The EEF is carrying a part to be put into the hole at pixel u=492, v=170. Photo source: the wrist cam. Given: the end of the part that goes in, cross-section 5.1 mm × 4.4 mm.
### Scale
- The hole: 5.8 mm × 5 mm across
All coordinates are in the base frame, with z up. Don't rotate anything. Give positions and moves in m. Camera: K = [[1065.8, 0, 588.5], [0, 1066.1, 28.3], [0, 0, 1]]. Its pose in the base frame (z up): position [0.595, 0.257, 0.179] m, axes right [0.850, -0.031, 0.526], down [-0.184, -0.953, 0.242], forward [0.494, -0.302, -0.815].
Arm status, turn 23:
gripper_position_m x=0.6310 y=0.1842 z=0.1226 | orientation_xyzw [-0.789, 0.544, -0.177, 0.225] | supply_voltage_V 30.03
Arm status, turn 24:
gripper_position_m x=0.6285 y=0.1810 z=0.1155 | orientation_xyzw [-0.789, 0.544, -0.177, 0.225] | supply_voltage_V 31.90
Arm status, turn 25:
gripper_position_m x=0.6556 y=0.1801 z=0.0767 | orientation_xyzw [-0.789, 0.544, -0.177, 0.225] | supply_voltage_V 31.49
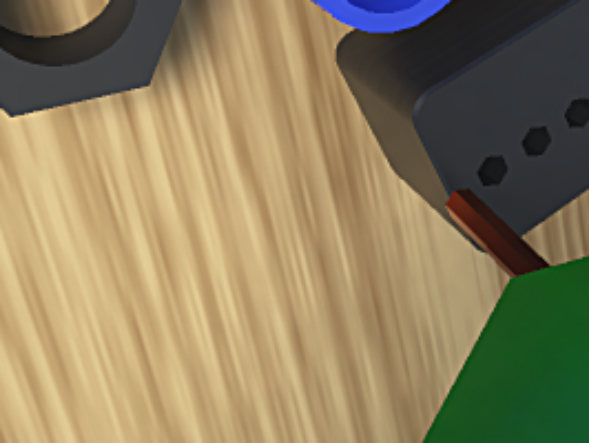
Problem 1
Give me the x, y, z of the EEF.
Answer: x=0.6556 y=0.1801 z=0.0767

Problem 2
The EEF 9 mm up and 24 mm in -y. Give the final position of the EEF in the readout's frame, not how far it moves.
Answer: x=0.6556 y=0.1561 z=0.0857
